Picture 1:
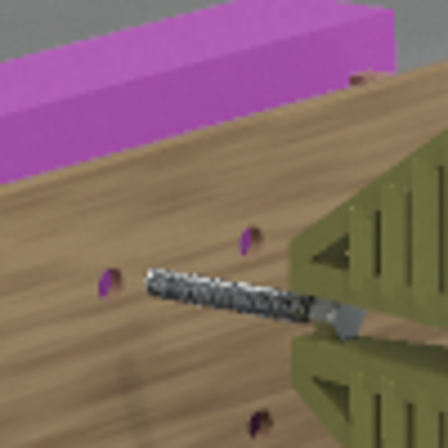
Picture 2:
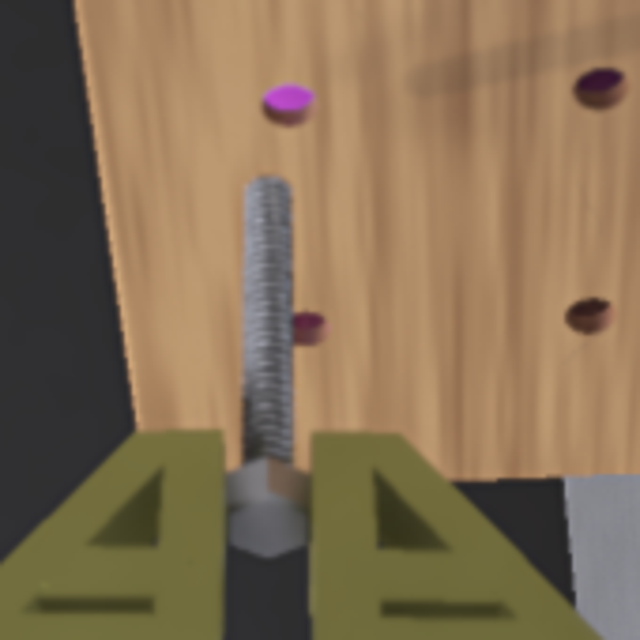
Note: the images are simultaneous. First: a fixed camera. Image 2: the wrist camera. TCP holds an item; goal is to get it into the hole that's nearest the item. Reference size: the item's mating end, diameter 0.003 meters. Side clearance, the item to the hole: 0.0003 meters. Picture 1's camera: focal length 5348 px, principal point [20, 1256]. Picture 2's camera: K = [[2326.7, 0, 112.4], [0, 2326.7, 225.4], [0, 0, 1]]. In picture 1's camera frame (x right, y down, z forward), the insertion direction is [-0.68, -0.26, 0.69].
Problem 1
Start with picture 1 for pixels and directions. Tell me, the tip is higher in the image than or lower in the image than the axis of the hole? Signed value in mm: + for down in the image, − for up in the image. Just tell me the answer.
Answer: -1.1
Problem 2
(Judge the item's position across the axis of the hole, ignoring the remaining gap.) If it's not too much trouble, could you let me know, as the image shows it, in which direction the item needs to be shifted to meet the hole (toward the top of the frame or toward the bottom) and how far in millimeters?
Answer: Toward the bottom of the frame, 1.1 mm
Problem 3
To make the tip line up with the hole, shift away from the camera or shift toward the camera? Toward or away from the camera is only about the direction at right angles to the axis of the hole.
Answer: Away
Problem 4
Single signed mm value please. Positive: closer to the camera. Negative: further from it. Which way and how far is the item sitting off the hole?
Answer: 1.1
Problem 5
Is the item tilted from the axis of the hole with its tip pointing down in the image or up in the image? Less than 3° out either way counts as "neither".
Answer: neither
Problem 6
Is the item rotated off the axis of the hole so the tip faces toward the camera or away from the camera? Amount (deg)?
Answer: 0°
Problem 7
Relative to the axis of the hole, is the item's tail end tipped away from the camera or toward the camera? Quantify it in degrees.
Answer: 0°
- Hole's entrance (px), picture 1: [110, 285]
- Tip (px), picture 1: [153, 282]
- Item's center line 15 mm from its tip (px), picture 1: [260, 301]
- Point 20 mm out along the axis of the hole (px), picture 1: [250, 313]
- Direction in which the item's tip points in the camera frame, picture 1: [-0.69, -0.25, 0.68]
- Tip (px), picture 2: [268, 190]
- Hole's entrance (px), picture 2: [289, 106]
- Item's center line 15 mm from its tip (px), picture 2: [268, 366]
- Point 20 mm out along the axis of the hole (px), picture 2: [294, 331]
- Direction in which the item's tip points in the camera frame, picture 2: [0.05, -0.67, 0.74]
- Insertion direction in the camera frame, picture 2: [0.04, -0.68, 0.73]
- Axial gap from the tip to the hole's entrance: 7.1 mm
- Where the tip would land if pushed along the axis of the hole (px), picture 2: [267, 115]
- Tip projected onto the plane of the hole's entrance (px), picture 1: [104, 273]
